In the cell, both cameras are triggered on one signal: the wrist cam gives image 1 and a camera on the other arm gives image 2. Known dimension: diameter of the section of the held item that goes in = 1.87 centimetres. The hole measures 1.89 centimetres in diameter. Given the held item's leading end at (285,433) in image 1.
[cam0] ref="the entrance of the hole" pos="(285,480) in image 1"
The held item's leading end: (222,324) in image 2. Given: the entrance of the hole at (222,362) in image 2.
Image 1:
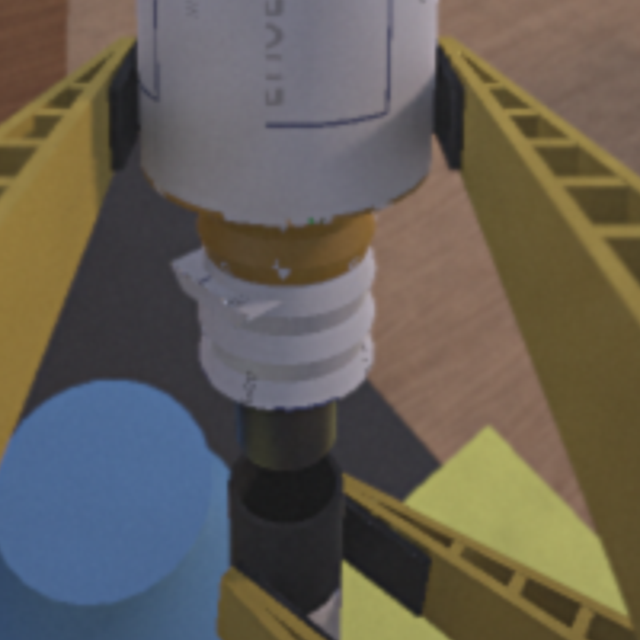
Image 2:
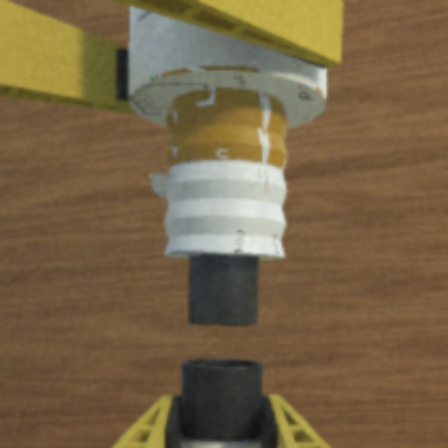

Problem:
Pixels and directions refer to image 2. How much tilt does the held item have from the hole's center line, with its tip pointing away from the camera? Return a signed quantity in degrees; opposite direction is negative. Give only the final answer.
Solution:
0

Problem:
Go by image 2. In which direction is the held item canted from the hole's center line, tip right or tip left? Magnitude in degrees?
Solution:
0°
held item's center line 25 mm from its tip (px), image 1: (286,311)
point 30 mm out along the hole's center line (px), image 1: (286,337)
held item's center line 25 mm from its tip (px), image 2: (224,228)
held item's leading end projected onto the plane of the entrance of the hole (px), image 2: (222,362)
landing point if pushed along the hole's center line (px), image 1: (285,481)
